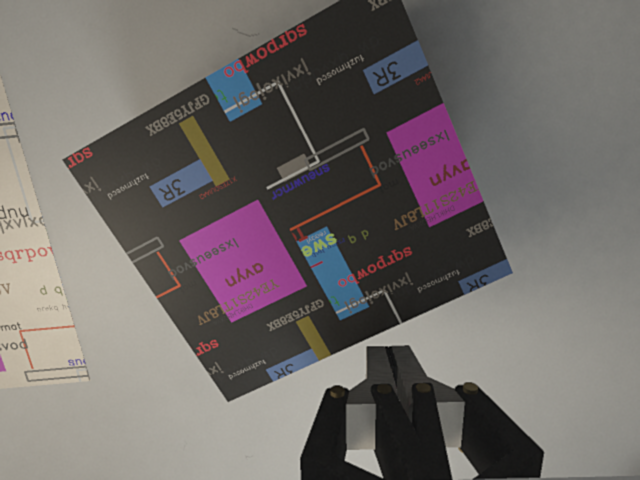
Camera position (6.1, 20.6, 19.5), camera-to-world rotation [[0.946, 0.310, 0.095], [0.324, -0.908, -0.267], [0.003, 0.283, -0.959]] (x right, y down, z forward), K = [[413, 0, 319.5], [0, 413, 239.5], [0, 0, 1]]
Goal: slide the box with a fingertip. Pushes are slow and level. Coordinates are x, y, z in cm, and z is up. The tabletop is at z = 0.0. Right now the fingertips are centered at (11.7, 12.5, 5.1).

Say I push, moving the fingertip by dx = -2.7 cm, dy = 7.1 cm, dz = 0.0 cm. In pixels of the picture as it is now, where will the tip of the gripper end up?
(390, 175)

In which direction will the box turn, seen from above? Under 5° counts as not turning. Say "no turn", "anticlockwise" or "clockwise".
anticlockwise

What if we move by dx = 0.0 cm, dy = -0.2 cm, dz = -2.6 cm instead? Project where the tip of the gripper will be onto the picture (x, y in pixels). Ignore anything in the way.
(376, 336)

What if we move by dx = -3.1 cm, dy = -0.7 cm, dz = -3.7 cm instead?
(309, 315)
